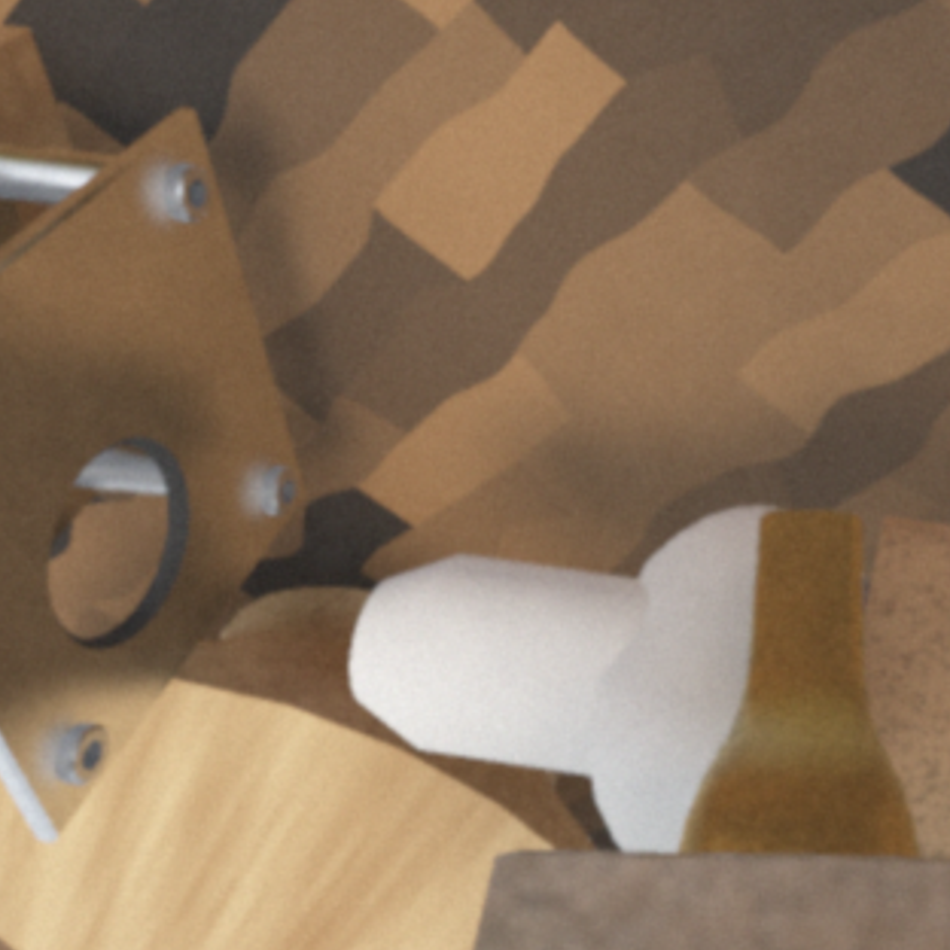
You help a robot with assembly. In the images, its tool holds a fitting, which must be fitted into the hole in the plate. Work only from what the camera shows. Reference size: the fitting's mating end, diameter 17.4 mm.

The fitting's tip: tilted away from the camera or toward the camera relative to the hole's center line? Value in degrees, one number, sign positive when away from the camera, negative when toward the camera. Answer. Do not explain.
0
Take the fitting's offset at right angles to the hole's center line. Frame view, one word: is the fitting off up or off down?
down
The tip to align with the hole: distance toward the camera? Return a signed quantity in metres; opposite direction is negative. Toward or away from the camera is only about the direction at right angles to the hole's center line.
0.0035
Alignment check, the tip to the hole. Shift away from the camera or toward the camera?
toward
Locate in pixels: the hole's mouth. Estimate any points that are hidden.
(124, 542)
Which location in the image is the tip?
(381, 640)
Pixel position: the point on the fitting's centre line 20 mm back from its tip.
(597, 672)
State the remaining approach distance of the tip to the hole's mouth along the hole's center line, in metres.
0.0236 m
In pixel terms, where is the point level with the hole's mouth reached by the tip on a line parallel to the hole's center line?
(133, 603)
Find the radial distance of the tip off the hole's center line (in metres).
0.0063
